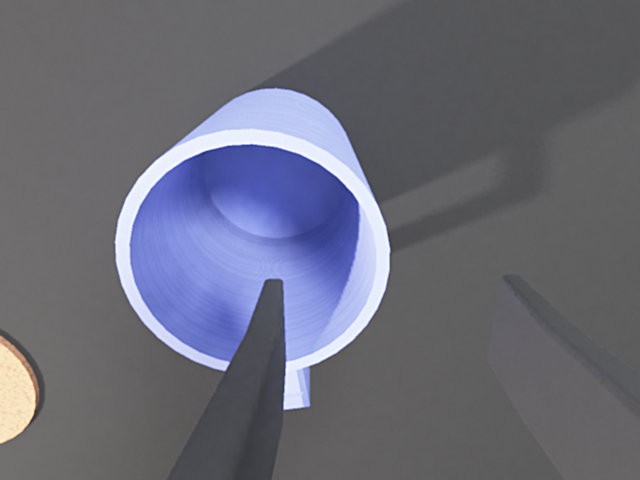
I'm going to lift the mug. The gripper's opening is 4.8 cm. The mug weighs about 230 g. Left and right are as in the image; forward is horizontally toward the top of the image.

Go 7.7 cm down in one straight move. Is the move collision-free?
Yes.
